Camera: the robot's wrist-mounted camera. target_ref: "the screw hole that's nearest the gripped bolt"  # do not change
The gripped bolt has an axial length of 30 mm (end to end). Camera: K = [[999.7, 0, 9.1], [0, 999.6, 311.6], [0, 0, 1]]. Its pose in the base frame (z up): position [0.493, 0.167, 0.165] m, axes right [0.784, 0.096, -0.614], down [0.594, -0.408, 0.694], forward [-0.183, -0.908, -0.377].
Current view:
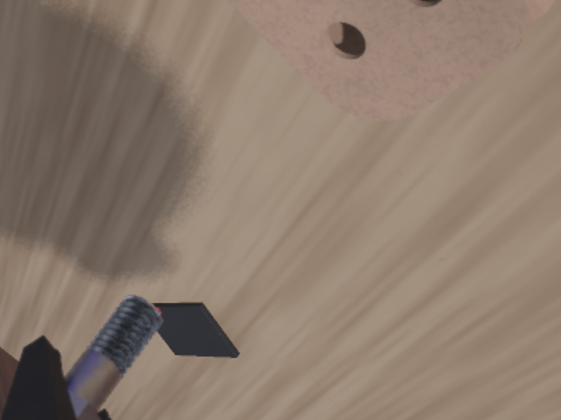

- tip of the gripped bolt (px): [143, 309]
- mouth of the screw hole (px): [345, 41]
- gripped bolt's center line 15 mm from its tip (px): [95, 375]
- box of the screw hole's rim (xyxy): [324, 22, 365, 59]
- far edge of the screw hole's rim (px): [334, 53]
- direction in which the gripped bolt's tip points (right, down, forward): [0.59, -0.72, 0.37]
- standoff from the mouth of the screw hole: 71.2 mm
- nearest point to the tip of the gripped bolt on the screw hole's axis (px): [138, 292]
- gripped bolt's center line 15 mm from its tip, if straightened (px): [92, 372]

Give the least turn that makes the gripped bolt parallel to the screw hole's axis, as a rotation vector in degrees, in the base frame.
[-1, -2, 0]

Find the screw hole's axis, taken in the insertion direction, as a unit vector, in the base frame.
[0.00, 0.00, -1.00]

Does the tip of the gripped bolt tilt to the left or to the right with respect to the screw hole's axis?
left

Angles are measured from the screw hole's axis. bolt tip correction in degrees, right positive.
2

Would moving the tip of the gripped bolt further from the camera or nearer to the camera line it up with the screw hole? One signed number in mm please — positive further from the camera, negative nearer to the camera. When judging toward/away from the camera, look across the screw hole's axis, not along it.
-3.7

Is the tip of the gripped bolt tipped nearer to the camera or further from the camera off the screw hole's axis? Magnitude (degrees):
0°

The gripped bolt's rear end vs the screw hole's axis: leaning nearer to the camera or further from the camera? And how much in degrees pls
0°

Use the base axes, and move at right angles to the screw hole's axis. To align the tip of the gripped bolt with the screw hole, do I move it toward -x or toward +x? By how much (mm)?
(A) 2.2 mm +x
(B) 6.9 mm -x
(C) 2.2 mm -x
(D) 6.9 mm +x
C
